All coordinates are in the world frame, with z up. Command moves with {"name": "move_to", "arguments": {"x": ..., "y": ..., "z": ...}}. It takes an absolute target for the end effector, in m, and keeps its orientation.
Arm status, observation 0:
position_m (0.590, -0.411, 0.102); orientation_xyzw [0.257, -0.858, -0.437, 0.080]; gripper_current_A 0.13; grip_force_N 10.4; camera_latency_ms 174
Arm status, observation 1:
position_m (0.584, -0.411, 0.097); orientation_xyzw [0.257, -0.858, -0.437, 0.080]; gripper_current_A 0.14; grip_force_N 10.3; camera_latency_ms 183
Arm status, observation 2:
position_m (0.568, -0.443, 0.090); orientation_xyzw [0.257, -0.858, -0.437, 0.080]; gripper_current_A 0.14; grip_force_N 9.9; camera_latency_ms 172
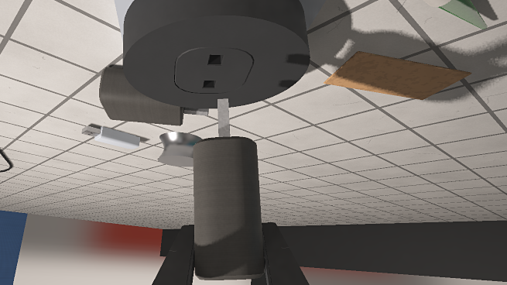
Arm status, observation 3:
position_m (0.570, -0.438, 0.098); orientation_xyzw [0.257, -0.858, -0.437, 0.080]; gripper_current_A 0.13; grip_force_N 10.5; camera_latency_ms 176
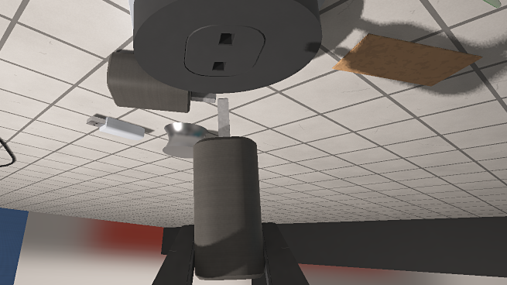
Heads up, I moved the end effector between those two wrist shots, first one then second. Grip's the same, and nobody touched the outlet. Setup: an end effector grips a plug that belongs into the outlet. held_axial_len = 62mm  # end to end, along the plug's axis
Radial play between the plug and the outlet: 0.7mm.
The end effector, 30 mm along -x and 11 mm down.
{"name": "move_to", "arguments": {"x": 0.540, "y": -0.438, "z": 0.087}}

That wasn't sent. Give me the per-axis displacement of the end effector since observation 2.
(0.002, 0.005, 0.008)

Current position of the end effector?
(0.570, -0.438, 0.098)
